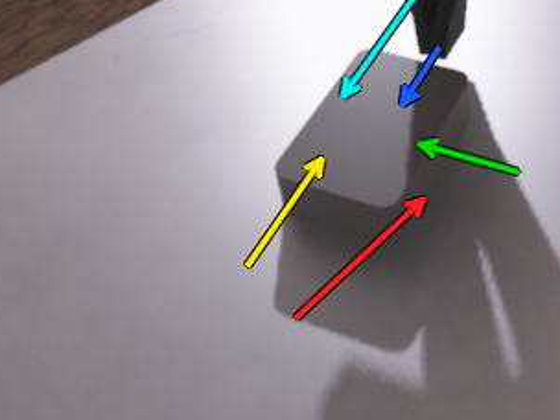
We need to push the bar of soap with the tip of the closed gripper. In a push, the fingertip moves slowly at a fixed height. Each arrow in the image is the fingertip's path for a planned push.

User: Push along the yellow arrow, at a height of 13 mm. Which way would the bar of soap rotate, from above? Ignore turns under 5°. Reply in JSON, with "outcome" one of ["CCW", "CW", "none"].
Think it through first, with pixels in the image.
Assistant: The push goes from (248, 264) to (321, 159).
In the image, it goes mostly up.
The center of mass is at (378, 141).
The push's line passes left of the center of mass.
Pushing up, left of the center of mass, turns it clockwise.
Answer: {"outcome": "CW"}
